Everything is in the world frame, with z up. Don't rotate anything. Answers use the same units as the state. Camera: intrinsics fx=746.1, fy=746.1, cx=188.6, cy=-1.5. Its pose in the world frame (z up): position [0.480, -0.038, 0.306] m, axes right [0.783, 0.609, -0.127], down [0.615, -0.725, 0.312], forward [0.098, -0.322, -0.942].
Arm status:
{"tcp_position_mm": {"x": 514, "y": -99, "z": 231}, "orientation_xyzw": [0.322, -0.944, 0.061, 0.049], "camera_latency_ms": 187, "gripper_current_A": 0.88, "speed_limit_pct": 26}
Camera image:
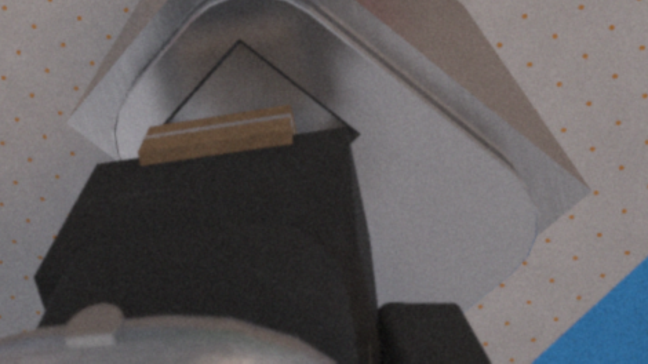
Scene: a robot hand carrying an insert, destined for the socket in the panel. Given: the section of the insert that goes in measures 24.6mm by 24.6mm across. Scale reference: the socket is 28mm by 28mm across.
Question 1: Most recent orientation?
[0.322, -0.944, 0.061, 0.049]
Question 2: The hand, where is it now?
{"x": 514, "y": -99, "z": 231}
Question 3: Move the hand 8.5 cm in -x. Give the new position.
{"x": 429, "y": -99, "z": 231}
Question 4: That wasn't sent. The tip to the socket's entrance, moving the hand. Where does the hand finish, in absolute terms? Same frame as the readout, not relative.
{"x": 516, "y": -99, "z": 215}
